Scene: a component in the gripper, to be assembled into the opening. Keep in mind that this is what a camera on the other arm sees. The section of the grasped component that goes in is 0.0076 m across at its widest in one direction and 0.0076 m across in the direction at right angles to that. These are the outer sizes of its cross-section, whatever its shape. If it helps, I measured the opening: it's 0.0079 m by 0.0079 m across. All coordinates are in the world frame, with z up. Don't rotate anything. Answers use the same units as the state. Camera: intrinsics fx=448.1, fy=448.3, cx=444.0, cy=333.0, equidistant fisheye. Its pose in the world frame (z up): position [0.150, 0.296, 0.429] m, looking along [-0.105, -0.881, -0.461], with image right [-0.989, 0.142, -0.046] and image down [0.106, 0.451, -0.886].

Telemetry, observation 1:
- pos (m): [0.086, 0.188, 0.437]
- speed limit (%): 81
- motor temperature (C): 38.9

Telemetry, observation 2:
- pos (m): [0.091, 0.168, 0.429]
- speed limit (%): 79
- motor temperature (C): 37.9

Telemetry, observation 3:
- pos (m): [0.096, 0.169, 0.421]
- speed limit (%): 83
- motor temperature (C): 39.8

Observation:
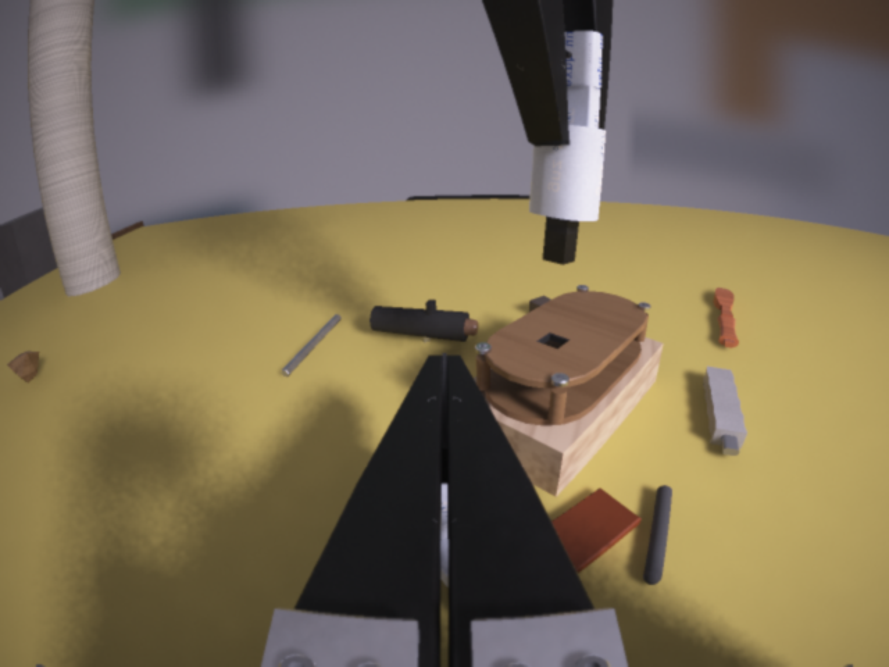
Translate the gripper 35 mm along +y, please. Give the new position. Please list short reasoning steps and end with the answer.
Now at [0.096, 0.169, 0.421]
Move by [0.000, 0.035, 0.000]
x: 0.096 + 0.000 = 0.096
y: 0.169 + 0.035 = 0.204
z: 0.421 + 0.000 = 0.421
Answer: [0.096, 0.204, 0.421]
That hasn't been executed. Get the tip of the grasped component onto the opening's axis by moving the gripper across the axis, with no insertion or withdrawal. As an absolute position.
[0.095, 0.165, 0.421]
